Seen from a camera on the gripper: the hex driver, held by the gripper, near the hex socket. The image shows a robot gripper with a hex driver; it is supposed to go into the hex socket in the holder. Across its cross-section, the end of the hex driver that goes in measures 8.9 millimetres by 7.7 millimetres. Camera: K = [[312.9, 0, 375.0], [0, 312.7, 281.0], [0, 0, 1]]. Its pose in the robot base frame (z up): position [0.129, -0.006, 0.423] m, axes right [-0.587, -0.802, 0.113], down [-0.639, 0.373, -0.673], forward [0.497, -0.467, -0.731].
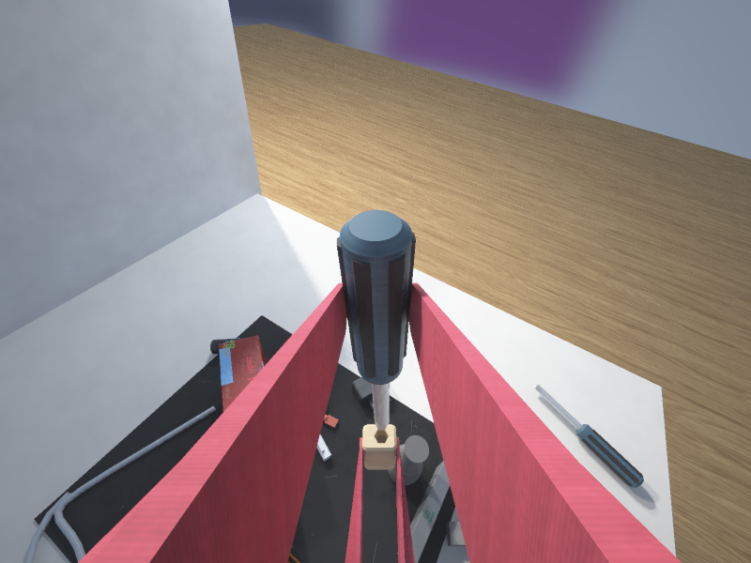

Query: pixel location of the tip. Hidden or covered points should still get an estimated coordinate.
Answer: (381, 423)

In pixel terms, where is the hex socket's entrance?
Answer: (381, 436)

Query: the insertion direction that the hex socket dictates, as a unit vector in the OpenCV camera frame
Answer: [0.01, 0.70, 0.72]

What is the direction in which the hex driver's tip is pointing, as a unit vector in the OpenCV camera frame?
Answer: [0.03, 0.70, 0.72]

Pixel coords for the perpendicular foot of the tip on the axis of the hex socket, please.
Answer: (381, 427)

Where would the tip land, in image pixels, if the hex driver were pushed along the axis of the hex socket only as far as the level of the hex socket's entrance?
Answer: (381, 432)

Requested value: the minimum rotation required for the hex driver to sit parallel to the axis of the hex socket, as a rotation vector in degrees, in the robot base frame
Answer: [1, -1, 0]

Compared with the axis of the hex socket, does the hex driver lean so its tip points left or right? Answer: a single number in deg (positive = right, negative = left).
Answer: 1.1

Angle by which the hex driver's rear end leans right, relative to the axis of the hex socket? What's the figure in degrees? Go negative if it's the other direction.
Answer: -1.1

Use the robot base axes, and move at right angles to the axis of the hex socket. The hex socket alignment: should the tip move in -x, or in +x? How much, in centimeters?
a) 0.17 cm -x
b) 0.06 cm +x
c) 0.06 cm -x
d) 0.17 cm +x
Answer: a

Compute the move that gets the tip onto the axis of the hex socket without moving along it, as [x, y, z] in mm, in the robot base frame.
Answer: [-1.7, 1.4, 0.0]

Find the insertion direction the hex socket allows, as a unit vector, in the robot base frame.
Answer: [-0.09, -0.08, -0.99]

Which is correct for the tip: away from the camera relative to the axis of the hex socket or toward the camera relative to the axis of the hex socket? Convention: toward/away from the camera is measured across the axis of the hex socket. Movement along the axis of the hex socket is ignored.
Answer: Away

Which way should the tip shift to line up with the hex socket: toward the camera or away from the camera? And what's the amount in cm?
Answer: Toward, 0.22 cm

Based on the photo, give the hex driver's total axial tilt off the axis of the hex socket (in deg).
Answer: 1.1°
